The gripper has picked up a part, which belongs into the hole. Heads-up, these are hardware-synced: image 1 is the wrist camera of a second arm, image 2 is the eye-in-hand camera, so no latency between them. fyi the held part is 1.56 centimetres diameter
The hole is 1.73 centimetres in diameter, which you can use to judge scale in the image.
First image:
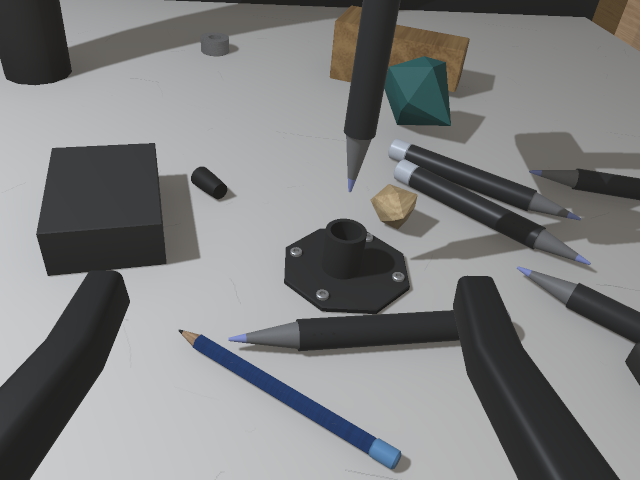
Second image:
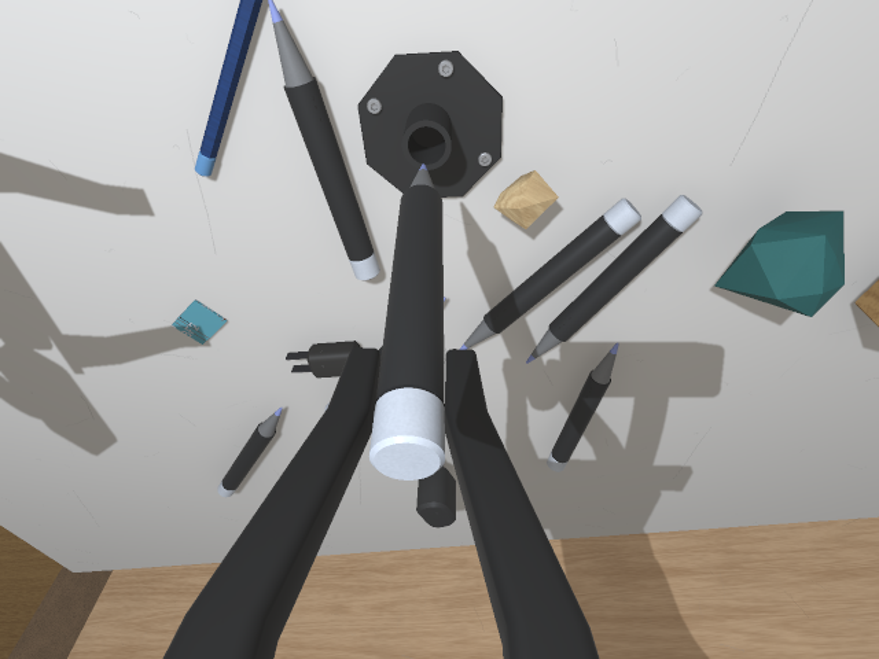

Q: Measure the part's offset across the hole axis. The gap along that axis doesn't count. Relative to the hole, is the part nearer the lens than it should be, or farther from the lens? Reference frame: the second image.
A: Nearer

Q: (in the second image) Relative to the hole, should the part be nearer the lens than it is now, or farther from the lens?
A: Farther

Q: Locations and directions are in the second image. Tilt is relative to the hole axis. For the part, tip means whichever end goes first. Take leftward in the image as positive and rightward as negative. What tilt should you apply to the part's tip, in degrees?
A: -1.8°
